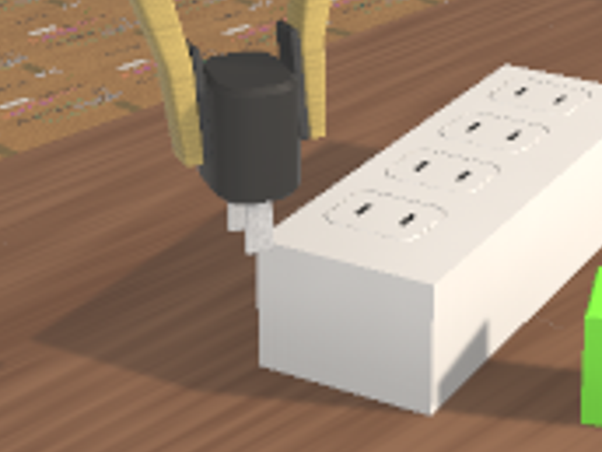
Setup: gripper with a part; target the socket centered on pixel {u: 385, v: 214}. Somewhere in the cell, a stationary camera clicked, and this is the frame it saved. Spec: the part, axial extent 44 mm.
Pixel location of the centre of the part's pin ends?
(250, 240)
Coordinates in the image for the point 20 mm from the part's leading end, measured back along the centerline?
(248, 163)
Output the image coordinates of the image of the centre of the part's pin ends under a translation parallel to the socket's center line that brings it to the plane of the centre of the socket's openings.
(250, 255)
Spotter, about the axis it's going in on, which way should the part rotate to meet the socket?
Counterclockwise
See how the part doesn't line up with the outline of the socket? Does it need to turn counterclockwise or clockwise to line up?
counterclockwise
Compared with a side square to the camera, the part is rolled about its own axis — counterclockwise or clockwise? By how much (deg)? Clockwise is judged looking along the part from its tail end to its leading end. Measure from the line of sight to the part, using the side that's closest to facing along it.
Hard to tell from this view: probably between 1.0 degrees counterclockwise and 29.0 degrees counterclockwise. A closer look or another angle would help.
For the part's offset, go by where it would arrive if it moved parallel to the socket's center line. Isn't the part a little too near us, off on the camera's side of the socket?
Yes
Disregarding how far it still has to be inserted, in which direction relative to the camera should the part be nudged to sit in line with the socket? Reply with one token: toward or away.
away
